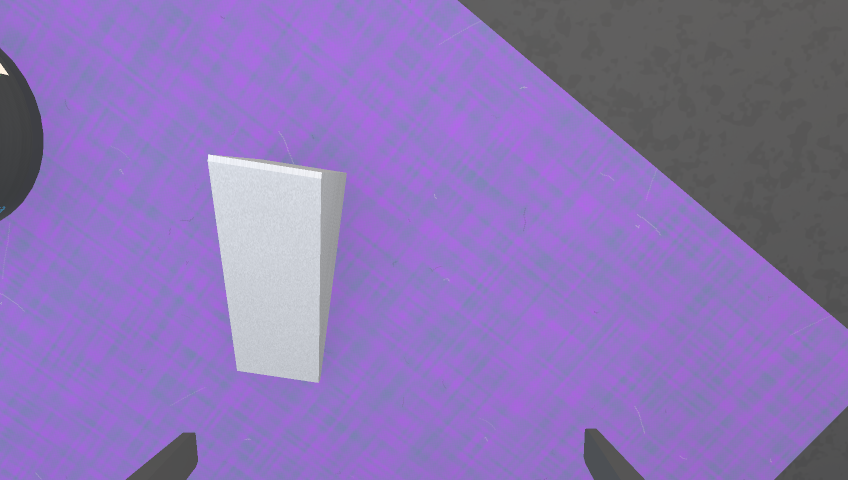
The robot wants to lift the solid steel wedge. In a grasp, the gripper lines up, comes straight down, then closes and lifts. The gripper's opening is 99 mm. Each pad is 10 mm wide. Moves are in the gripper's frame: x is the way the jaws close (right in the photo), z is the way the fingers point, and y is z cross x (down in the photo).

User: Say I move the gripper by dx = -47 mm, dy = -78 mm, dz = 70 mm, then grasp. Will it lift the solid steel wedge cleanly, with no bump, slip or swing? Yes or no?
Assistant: No

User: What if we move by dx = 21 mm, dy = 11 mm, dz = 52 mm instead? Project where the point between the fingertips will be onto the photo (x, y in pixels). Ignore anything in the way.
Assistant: (457, 385)

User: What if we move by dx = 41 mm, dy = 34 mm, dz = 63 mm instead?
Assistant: (504, 426)
